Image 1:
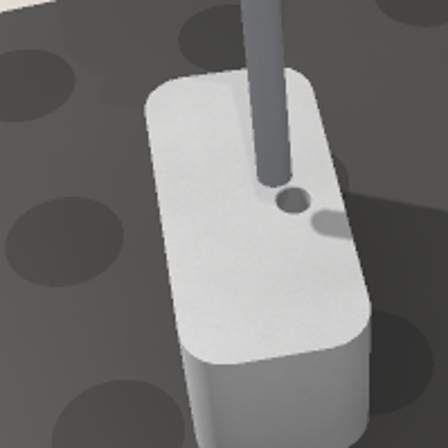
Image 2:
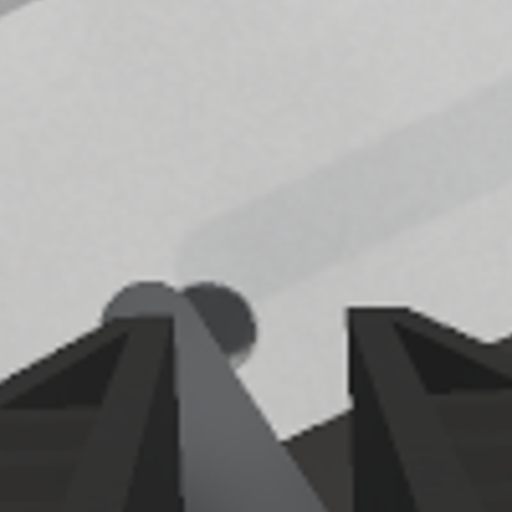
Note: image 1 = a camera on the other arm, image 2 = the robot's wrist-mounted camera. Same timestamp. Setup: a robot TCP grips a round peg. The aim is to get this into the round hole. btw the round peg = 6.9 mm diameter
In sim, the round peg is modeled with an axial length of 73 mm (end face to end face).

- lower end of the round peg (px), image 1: (274, 176)
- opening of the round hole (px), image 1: (294, 199)
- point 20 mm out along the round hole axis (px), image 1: (290, 129)
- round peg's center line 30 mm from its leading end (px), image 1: (264, 47)
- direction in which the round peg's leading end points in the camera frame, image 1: [0.02, 0.72, 0.69]
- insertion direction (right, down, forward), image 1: [-0.01, 0.63, 0.78]
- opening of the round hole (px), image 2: (206, 334)
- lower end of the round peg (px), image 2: (149, 330)
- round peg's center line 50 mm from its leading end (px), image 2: (234, 499)
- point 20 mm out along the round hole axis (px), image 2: (202, 402)
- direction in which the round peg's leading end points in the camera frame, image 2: [-0.18, 0.01, 0.98]
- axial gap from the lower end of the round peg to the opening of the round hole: 10 mm
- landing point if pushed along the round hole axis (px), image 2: (154, 299)
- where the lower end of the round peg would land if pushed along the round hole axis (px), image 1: (277, 210)

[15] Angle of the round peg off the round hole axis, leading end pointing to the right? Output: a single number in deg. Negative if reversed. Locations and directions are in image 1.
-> 1

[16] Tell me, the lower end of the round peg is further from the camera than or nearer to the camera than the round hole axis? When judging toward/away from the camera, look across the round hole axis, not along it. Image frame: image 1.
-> nearer

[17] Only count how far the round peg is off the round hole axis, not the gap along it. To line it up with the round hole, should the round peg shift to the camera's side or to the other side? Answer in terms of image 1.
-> the other side

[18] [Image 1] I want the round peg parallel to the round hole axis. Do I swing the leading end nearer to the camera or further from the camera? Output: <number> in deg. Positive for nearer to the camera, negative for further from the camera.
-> -7

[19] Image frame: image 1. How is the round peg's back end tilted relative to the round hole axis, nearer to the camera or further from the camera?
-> further
